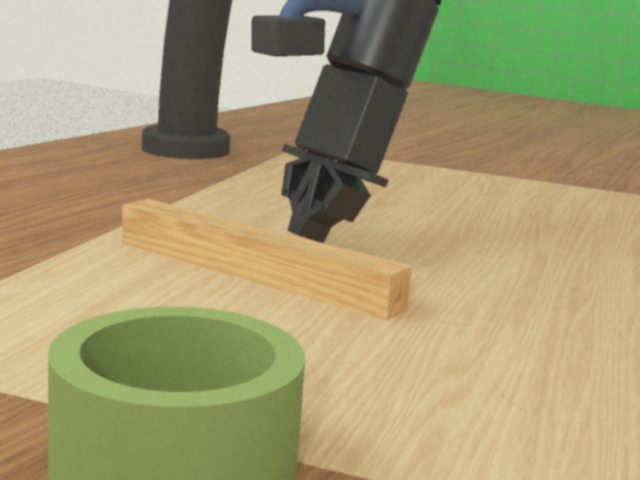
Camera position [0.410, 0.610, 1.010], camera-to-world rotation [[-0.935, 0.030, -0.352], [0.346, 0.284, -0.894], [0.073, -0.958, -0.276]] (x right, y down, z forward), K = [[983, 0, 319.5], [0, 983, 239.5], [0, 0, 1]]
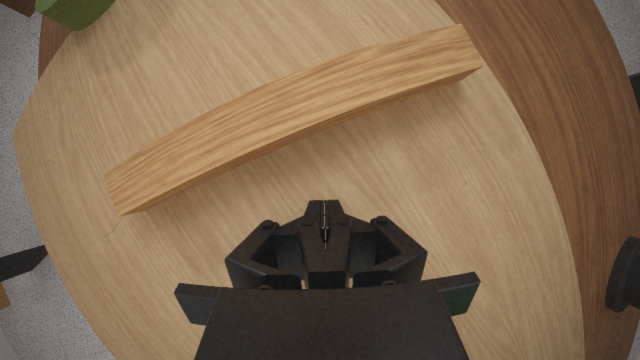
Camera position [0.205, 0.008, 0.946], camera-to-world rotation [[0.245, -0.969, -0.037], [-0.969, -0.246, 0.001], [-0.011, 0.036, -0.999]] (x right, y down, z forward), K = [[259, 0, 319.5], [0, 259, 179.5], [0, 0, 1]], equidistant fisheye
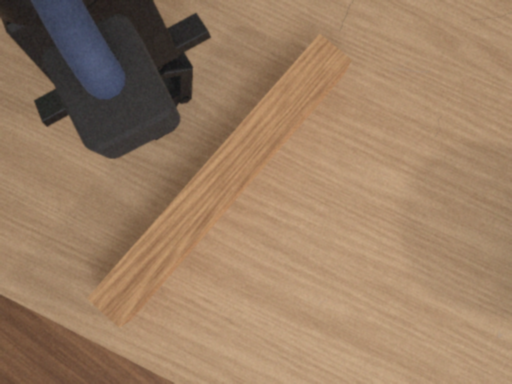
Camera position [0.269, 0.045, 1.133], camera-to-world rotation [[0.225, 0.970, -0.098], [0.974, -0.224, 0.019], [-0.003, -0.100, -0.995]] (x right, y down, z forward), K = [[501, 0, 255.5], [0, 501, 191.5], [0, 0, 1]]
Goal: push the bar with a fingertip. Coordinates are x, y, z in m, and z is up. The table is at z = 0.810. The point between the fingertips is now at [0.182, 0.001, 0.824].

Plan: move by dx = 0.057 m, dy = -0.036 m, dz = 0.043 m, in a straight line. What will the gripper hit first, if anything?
Nothing

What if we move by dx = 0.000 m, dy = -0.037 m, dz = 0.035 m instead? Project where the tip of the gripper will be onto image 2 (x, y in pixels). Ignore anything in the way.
[420, 261]

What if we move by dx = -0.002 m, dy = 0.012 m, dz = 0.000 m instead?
[300, 219]

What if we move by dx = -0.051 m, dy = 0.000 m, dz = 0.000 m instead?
[300, 310]

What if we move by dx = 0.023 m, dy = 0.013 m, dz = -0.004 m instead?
[310, 169]

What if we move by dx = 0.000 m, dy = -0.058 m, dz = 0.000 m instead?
[432, 246]

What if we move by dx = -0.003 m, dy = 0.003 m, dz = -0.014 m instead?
[318, 220]

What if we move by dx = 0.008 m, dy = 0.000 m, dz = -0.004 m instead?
[328, 205]
